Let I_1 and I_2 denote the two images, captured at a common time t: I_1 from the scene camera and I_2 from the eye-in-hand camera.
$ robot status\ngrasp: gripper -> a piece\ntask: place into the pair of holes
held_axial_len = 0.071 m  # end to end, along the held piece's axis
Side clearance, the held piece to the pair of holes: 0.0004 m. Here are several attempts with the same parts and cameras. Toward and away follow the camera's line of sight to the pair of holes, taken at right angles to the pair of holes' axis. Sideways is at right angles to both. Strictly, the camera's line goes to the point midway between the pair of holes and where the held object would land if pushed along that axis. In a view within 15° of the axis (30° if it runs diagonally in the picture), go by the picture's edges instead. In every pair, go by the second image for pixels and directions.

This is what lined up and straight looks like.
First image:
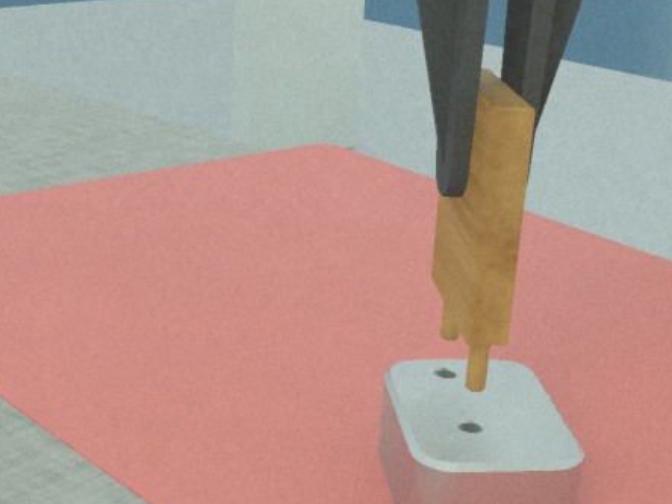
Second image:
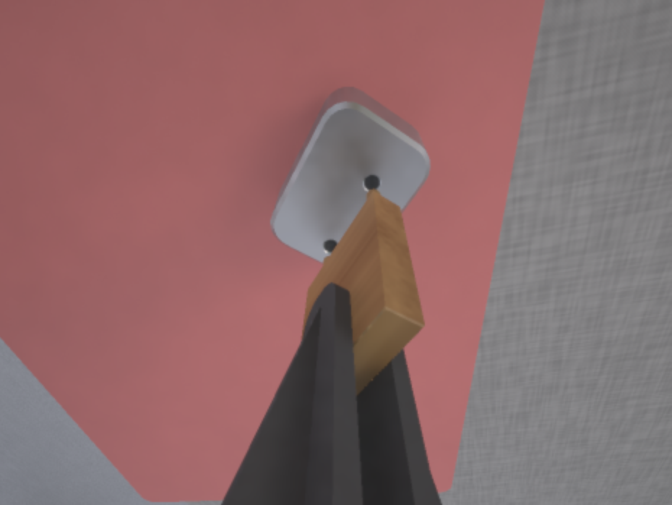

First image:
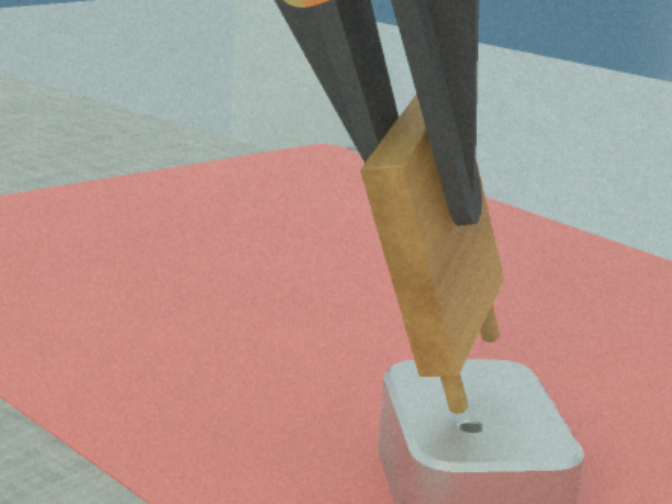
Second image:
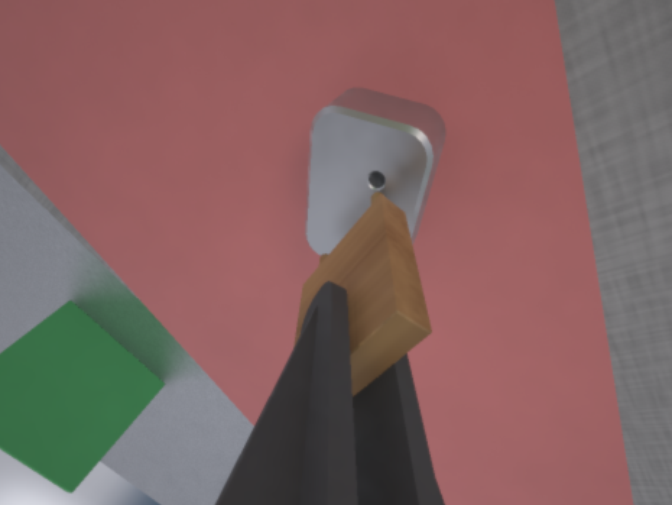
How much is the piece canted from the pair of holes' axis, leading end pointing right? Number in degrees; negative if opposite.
-16
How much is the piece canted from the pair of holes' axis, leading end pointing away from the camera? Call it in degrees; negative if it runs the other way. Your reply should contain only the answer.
12
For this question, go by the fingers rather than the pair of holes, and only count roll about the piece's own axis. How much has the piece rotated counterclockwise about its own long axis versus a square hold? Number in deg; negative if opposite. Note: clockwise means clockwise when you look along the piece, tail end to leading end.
-7
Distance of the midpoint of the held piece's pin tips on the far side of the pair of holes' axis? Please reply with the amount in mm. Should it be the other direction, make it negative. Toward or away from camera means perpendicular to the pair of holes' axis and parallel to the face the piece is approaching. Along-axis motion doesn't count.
4
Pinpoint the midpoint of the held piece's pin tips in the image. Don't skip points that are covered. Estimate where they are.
x=350, y=229
